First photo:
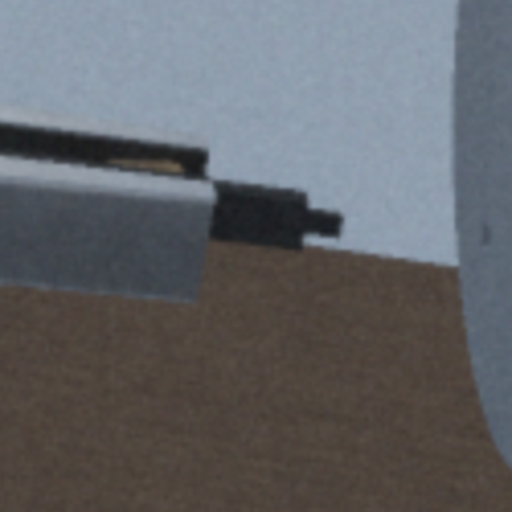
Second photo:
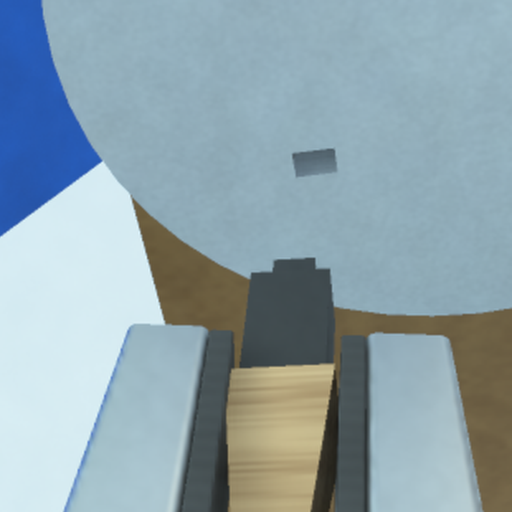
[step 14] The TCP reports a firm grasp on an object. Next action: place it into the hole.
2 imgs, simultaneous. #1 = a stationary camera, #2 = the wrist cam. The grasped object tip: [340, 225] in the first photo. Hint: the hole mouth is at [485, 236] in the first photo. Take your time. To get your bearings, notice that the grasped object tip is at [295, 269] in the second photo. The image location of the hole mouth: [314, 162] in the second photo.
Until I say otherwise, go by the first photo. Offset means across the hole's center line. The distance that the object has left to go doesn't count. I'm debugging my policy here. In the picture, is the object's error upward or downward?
Upward
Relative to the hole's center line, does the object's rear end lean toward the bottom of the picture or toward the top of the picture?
up
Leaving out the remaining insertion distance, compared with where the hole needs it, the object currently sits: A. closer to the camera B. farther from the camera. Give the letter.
B
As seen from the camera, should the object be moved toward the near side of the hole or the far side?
near
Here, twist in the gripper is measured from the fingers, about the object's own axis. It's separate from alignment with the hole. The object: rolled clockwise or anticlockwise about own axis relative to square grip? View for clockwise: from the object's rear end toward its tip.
anticlockwise
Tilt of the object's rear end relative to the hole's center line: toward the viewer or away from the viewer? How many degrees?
1° away
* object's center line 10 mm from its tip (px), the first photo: [259, 215]
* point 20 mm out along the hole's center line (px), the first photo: [322, 238]
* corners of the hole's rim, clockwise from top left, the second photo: [291, 153], [334, 148], [337, 172], [295, 177]
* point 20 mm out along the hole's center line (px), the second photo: [320, 294]
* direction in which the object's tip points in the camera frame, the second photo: [0.08, -0.61, 0.79]
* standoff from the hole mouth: 0.0175 m
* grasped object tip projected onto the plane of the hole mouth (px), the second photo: [293, 155]
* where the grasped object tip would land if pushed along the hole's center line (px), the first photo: [482, 223]
